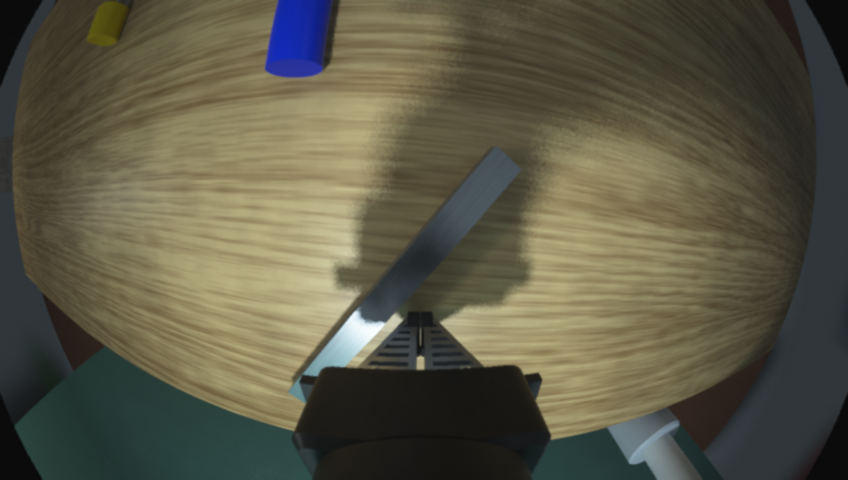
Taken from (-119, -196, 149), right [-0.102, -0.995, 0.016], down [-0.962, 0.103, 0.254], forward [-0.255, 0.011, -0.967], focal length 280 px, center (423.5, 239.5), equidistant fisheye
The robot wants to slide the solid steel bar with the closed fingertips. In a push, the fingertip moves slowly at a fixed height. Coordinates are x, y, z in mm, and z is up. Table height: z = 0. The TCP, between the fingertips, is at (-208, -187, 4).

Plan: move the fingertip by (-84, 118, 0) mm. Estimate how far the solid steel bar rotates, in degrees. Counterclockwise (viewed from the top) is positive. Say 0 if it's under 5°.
0

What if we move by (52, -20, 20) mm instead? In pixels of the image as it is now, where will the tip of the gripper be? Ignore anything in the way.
(450, 246)

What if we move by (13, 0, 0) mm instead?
(417, 304)

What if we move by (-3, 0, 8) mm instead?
(420, 335)
